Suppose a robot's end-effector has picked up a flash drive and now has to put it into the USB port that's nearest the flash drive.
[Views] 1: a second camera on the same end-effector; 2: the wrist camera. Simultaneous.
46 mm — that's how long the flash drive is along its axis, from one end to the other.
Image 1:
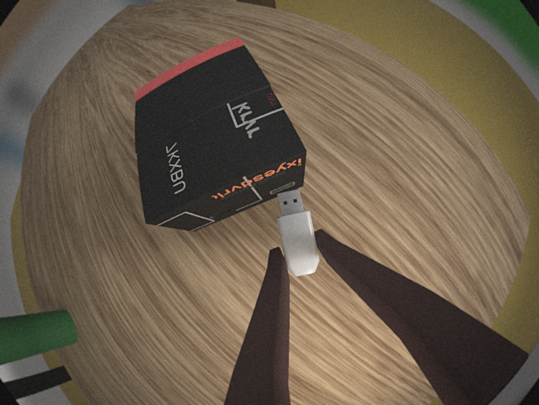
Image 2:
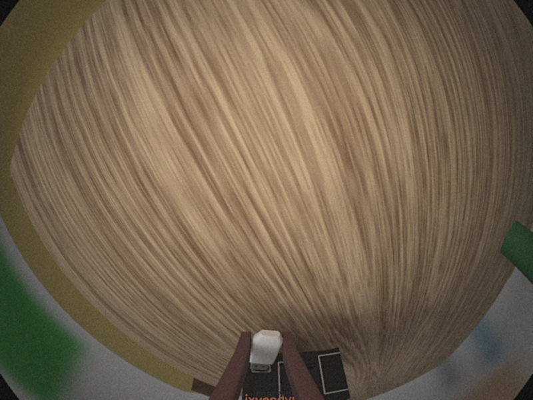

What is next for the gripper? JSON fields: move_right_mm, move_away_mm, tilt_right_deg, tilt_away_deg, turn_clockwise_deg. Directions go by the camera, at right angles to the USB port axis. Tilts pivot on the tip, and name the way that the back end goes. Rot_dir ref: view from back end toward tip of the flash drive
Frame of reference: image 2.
{"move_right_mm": 1.9, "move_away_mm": -0.3, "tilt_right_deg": -11, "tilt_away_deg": -10, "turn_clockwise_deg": 0}

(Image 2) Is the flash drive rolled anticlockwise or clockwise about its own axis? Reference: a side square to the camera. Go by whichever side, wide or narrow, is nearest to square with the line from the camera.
anticlockwise
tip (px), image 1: (287, 191)
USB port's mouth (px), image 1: (282, 188)
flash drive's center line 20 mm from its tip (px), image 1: (295, 228)
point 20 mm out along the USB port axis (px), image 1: (297, 222)
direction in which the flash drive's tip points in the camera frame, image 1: [-0.21, -0.98, 0.04]
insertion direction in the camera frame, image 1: [-0.36, -0.90, 0.24]
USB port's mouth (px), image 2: (261, 368)
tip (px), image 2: (258, 367)
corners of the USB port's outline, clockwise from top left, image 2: (252, 365), (269, 365), (269, 371), (252, 371)
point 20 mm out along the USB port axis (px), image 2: (260, 360)
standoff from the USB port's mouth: 0.29 cm
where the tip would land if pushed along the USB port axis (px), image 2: (258, 368)
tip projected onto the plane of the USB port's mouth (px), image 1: (285, 186)
